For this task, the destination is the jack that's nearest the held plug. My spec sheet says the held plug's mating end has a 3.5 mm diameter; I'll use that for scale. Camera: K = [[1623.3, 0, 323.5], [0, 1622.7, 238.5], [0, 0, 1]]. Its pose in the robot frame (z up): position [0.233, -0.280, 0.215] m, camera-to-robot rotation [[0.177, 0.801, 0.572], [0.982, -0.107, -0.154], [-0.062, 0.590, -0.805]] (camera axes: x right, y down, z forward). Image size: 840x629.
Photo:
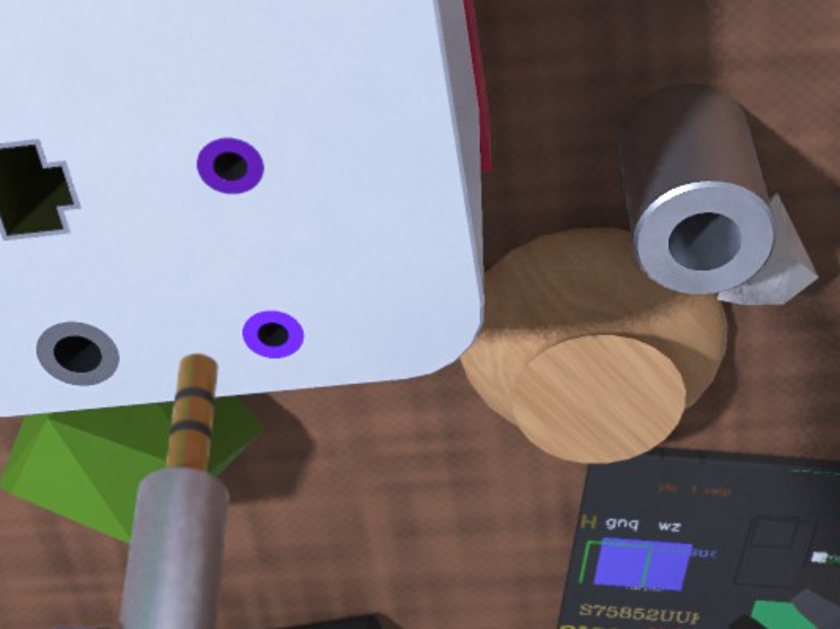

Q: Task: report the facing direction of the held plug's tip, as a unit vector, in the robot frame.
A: [-0.19, 0.02, -0.98]
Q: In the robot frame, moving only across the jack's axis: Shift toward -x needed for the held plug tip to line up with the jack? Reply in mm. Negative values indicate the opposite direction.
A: -7.7
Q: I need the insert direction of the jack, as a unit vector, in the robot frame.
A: [0.00, 0.00, -1.00]
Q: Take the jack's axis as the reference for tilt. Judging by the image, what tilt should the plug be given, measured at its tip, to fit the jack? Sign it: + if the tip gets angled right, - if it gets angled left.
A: 3°
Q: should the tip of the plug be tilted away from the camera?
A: yes
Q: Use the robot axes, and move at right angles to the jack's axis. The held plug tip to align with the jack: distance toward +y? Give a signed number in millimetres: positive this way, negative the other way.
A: -3.7
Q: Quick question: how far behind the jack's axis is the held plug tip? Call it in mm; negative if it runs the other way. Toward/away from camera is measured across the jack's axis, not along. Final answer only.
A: -8.5
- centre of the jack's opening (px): (230, 166)
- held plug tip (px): (199, 361)
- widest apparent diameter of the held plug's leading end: 27 px
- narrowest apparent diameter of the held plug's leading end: 17 px
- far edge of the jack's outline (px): (227, 180)
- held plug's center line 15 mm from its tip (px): (182, 503)
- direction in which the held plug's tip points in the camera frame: [0.04, -0.74, 0.68]
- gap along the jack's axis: 43.7 mm
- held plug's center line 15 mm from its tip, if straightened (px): (176, 480)
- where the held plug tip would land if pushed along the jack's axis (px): (248, 105)
